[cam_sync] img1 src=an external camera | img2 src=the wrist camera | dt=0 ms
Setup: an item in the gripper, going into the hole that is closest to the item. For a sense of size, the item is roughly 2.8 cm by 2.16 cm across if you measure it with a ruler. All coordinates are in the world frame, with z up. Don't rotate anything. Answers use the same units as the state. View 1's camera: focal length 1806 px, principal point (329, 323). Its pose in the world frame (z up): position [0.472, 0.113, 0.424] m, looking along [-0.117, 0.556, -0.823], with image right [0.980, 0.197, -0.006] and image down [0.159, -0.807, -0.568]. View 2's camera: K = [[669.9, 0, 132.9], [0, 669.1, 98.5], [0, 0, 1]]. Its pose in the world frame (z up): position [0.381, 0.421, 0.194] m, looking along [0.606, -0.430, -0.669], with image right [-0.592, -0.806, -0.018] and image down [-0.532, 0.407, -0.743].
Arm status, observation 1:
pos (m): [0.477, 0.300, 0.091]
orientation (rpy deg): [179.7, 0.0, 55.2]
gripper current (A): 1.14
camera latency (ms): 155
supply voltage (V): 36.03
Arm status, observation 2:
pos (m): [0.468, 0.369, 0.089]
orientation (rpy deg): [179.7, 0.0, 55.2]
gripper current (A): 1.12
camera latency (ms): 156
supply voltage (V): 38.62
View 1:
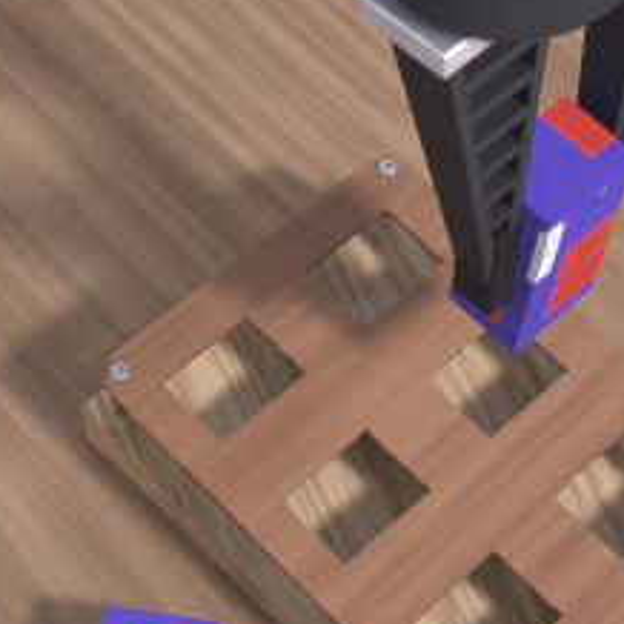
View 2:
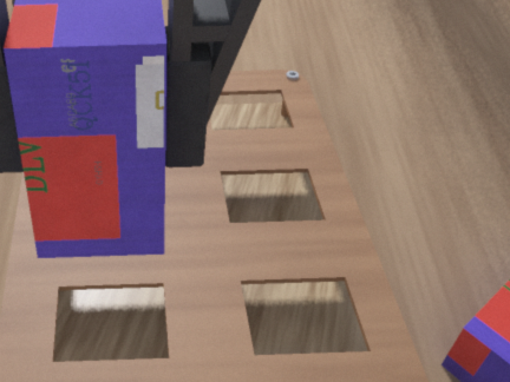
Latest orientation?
[179.7, 0.0, 55.2]

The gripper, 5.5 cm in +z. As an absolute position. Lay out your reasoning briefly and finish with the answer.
Now at [0.468, 0.369, 0.089]
Move by [0.000, 0.000, 0.055]
x: 0.468 + 0.000 = 0.468
y: 0.369 + 0.000 = 0.369
z: 0.089 + 0.055 = 0.144
So: [0.468, 0.369, 0.144]

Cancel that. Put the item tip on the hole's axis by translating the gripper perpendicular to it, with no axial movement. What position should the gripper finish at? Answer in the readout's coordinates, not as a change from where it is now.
[0.468, 0.368, 0.089]

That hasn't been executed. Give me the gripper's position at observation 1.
[0.477, 0.300, 0.091]
